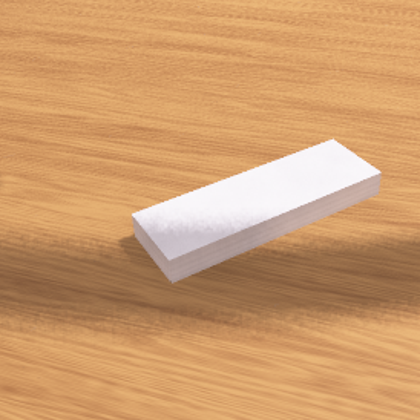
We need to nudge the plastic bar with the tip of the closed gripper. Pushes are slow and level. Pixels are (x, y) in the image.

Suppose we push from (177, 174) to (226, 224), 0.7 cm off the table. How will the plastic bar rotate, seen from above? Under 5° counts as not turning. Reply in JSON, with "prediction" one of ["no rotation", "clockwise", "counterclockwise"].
{"prediction": "counterclockwise"}
